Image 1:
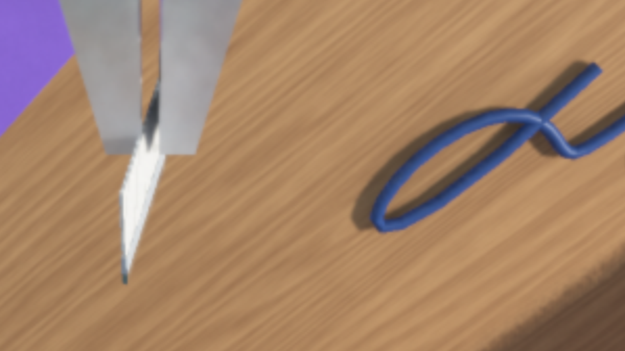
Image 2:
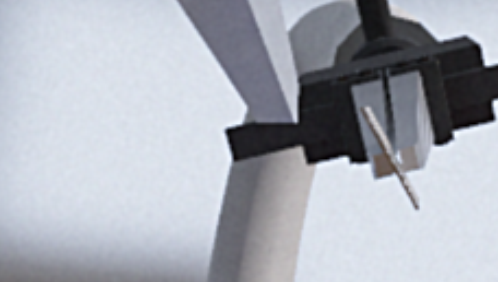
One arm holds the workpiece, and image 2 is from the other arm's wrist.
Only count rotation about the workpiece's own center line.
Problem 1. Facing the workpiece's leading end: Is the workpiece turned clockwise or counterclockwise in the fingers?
Counterclockwise
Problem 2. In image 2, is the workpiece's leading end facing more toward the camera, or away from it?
Toward
